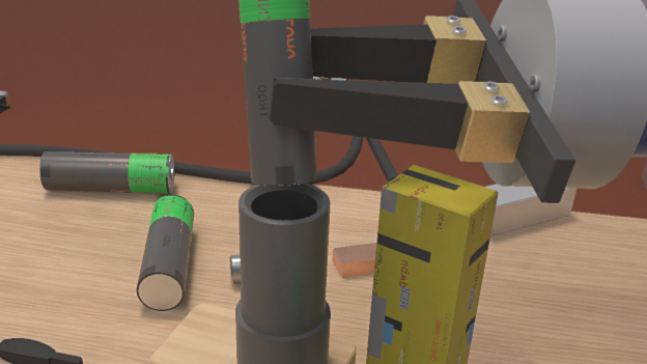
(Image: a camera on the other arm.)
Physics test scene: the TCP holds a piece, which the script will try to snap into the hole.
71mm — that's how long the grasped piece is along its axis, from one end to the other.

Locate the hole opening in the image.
[284, 200]
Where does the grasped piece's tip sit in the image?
[284, 180]
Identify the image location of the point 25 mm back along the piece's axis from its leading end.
[279, 100]
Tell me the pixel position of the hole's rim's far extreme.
[284, 184]
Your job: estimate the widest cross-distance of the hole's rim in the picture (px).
67
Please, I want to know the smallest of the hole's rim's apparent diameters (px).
32
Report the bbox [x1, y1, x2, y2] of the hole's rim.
[250, 184, 318, 217]
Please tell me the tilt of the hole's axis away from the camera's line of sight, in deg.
61.3
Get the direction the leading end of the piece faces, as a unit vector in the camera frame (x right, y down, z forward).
[0.06, 0.96, 0.28]
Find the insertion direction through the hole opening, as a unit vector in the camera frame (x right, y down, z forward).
[0.00, 0.81, 0.58]
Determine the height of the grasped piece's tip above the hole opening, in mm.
5.9
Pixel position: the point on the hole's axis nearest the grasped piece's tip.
[284, 184]
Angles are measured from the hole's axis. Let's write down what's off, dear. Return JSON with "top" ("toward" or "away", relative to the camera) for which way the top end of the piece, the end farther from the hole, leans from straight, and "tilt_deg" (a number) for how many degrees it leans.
{"top": "away", "tilt_deg": 19.2}
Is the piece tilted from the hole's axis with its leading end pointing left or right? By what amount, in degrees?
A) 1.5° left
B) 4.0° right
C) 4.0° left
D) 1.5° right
B
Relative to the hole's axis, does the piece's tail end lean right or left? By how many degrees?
4.0° left
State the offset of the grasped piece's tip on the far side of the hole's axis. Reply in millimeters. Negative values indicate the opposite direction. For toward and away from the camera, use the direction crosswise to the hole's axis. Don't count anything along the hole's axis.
+2.1
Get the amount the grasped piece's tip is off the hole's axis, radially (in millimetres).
2.1
